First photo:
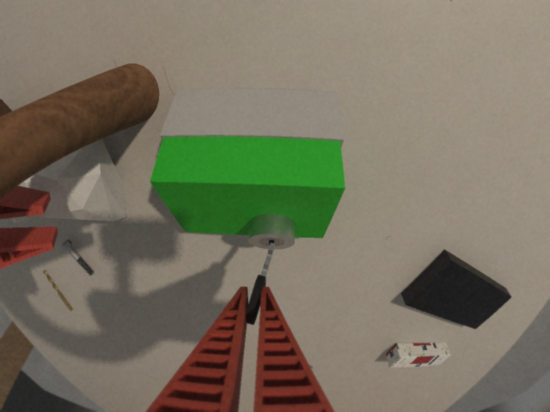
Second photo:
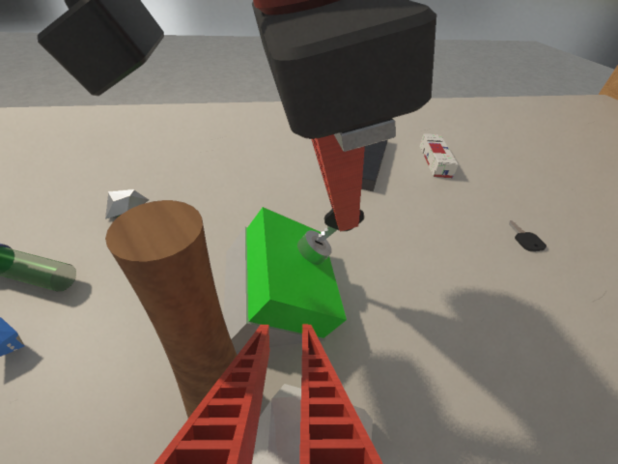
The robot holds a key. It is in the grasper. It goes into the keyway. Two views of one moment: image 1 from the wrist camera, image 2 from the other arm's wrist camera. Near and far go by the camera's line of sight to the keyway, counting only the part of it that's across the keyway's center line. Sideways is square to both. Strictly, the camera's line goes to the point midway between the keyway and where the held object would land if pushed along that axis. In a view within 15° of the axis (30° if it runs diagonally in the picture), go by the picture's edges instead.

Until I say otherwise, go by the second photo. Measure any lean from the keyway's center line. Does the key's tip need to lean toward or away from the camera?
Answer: It needs to lean toward the camera.

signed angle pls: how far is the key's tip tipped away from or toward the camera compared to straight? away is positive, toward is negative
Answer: +12°

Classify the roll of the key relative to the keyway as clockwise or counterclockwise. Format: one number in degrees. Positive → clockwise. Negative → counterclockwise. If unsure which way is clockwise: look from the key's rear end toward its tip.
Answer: 0

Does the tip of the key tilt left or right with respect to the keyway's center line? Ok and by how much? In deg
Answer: Left, 6°
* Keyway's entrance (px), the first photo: [271, 242]
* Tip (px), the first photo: [273, 243]
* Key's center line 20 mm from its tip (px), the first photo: [261, 281]
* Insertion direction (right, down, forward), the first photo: [0.04, -0.89, 0.45]
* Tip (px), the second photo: [317, 239]
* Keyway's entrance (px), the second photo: [318, 242]
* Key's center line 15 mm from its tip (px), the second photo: [330, 229]
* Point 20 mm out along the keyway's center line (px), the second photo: [336, 224]
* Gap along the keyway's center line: 2 mm
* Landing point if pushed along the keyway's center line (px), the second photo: [316, 241]
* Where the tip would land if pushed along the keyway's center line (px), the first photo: [273, 241]
